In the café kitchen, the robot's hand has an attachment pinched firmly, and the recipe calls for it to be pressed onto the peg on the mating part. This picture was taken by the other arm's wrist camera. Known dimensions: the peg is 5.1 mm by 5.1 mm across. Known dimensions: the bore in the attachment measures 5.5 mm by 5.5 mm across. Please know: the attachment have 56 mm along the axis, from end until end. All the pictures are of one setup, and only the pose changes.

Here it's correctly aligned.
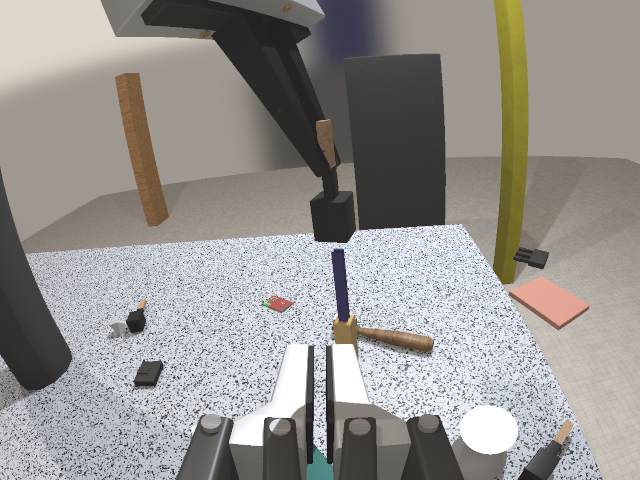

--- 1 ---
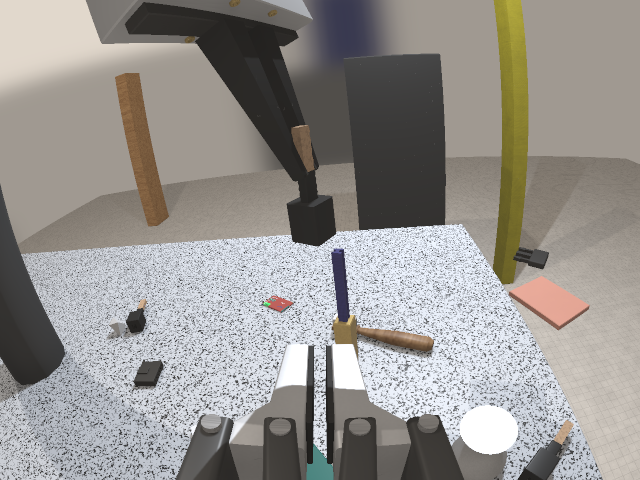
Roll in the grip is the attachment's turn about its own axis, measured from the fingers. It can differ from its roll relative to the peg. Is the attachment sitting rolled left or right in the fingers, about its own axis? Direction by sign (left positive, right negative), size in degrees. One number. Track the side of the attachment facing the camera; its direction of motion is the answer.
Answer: +14.4
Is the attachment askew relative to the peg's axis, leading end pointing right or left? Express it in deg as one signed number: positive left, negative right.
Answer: 0.0
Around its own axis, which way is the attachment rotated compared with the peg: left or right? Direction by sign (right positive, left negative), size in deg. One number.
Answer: -14.4
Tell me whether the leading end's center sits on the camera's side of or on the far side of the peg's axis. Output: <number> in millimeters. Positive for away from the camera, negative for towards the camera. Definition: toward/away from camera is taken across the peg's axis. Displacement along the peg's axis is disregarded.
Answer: +4
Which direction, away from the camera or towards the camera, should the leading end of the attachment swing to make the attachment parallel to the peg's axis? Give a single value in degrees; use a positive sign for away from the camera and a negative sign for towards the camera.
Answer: 0.0
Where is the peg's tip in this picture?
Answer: (337, 250)

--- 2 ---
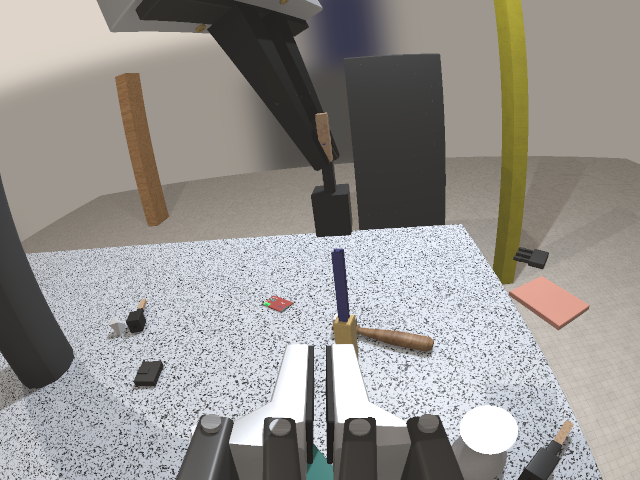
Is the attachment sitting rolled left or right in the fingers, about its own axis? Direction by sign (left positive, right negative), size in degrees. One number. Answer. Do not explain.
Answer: -13.7
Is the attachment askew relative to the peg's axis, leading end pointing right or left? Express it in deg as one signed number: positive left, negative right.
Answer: -0.4
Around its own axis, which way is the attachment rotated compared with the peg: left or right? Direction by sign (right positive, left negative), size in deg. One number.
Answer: +13.7
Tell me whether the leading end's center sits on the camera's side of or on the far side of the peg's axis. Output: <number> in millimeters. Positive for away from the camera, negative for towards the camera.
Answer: 0
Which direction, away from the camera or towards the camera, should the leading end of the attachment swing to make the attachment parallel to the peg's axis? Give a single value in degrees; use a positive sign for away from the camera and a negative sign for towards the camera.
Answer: -1.1
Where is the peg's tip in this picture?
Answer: (337, 250)

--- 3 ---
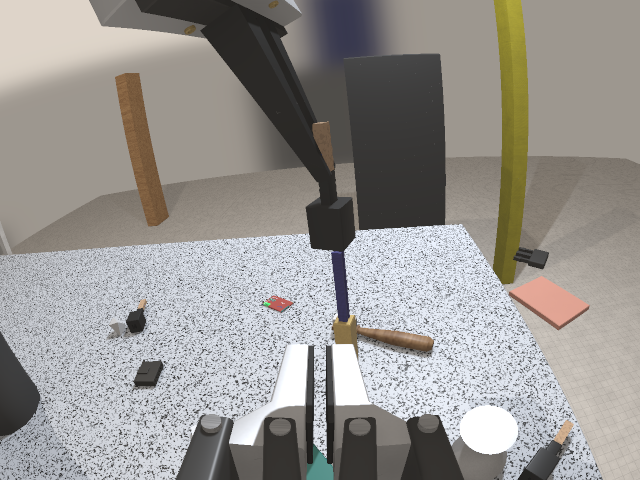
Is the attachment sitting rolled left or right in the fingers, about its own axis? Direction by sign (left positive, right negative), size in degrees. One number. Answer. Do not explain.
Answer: +15.1
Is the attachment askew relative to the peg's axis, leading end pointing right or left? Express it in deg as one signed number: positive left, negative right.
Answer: +0.2
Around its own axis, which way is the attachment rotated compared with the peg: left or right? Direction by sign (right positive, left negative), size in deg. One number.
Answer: -4.4
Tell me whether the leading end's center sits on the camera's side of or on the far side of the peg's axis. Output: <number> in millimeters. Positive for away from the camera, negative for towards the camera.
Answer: -8
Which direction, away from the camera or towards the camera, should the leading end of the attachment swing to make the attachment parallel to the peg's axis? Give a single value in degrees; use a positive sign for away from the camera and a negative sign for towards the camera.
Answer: +0.8
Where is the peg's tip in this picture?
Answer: (337, 250)

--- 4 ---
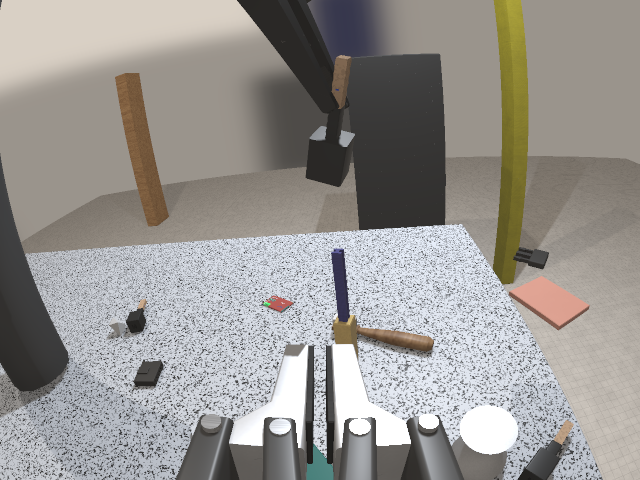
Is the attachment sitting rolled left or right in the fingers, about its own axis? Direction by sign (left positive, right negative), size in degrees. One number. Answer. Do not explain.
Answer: -5.4
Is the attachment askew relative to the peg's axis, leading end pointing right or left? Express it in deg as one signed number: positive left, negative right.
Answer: +12.3
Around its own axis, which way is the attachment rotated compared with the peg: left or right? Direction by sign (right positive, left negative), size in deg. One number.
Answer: +1.8
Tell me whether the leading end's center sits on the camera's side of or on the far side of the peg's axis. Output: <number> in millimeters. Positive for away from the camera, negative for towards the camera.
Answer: +3
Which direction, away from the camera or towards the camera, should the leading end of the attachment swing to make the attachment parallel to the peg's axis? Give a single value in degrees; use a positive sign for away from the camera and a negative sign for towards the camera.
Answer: -17.5
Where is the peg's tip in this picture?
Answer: (337, 250)

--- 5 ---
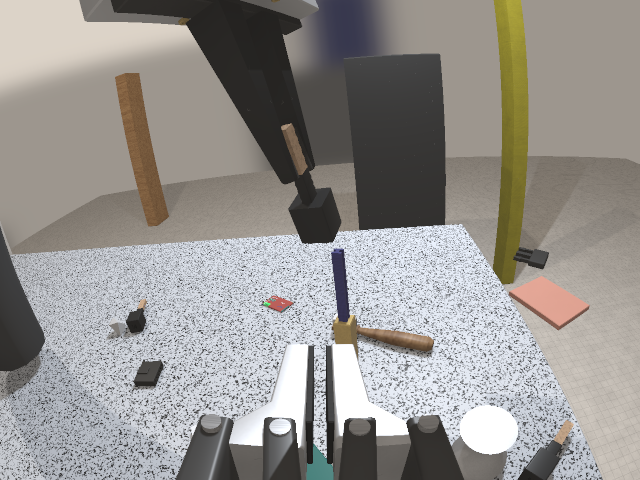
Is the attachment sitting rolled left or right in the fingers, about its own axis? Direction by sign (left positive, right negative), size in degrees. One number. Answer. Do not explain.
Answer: +0.7
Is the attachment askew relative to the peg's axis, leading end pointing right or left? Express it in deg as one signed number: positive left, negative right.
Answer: -10.6
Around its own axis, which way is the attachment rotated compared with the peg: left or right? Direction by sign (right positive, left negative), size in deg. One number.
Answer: 0.0
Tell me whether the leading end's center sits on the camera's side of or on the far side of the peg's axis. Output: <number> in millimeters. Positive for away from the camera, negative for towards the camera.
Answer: 0
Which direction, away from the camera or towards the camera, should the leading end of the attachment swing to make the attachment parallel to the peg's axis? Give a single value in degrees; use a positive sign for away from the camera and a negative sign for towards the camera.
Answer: -11.6
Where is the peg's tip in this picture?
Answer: (337, 250)

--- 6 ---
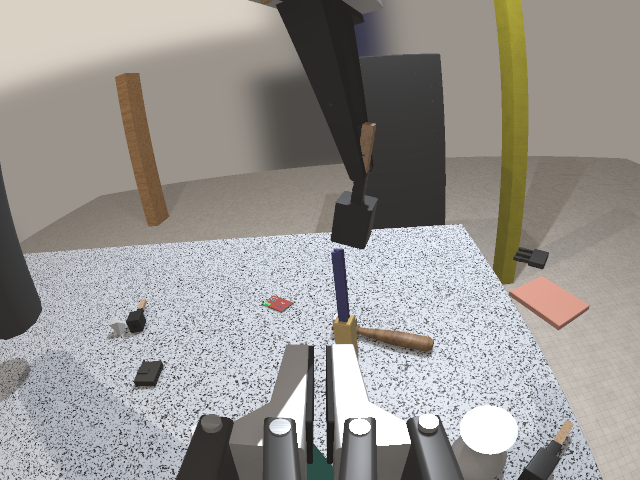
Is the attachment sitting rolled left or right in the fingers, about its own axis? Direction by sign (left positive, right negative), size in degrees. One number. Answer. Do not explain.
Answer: -1.7
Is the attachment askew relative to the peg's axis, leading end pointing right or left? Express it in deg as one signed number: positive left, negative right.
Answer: +12.7
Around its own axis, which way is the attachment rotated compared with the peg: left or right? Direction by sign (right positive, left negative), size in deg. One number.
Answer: +1.7
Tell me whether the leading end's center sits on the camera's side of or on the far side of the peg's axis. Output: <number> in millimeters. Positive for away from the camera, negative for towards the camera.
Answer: -3
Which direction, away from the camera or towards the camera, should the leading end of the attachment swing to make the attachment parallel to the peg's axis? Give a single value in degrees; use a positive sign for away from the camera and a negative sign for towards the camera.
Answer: -5.4
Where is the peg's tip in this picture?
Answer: (337, 250)

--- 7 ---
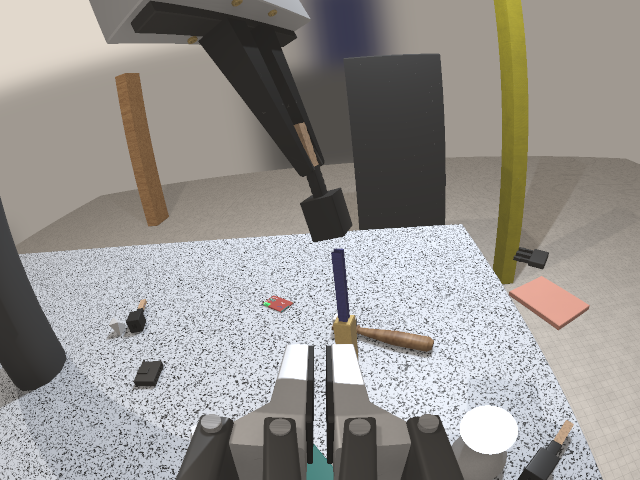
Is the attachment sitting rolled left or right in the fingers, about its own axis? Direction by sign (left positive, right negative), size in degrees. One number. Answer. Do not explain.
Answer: -0.4
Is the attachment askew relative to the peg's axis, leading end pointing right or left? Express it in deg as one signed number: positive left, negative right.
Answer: -11.5
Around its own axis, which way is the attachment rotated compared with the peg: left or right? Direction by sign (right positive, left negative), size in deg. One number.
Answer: +1.3
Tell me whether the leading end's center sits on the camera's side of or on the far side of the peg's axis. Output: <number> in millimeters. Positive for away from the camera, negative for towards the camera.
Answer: +1
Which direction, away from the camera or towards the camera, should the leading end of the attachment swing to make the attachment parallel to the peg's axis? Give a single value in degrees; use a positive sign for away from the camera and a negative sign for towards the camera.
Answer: +7.8
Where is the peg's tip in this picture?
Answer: (337, 250)
